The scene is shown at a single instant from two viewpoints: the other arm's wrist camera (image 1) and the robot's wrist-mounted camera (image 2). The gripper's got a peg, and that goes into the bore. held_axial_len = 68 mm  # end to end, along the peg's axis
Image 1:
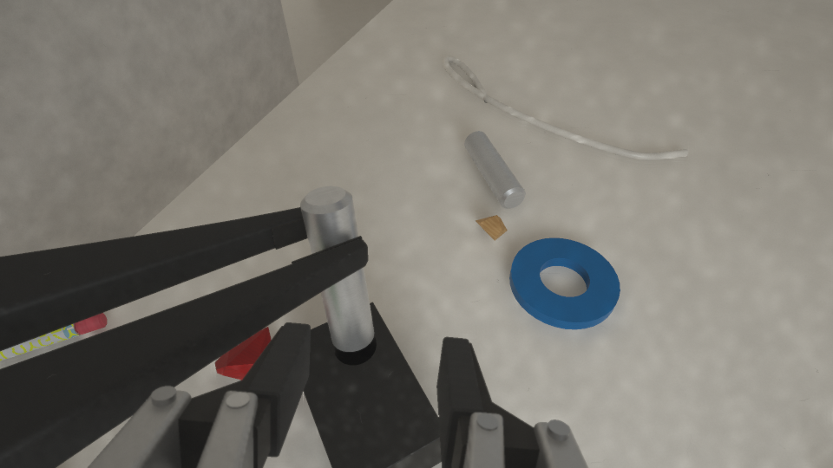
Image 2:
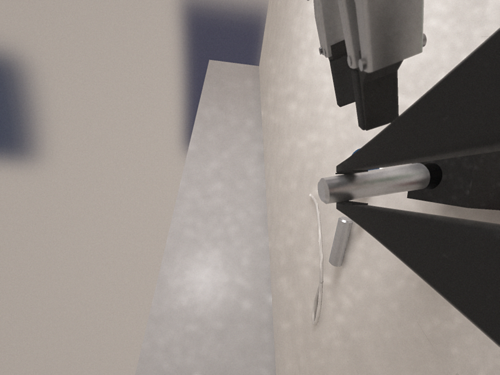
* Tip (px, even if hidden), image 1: (353, 338)
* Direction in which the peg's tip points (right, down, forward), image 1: [0.07, 0.84, 0.54]
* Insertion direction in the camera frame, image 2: [0.99, 0.07, 0.10]
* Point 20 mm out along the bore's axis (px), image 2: (401, 174)
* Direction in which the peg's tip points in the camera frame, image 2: [0.99, -0.15, 0.01]
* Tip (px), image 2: (421, 175)
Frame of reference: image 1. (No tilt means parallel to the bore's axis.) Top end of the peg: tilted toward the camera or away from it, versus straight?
Away
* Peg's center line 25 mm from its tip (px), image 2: (385, 181)
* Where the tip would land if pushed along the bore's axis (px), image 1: (355, 345)
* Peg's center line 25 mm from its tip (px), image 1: (344, 293)
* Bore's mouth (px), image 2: (429, 176)
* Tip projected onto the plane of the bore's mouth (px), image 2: (429, 176)
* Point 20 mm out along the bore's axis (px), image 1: (349, 320)
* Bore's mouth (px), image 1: (355, 345)
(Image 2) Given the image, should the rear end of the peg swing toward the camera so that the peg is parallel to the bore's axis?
Yes
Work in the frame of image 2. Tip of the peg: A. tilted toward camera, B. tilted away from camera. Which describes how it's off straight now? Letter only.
A
